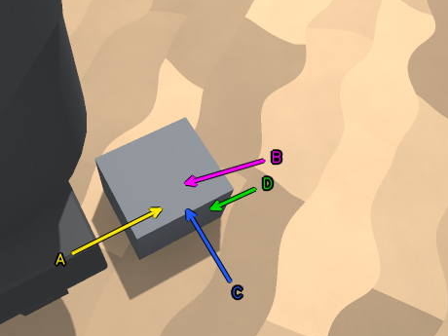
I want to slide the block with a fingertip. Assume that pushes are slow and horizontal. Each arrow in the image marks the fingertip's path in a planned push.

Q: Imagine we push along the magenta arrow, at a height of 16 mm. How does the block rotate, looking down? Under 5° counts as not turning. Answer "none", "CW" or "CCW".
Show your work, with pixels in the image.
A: The push goes from (263, 160) to (186, 183).
In the image, it goes mostly left.
The center of mass is at (162, 189).
The push's line passes through the center of mass.
Pushing left, through the center of mass, slides it with almost no turn.
Answer: none
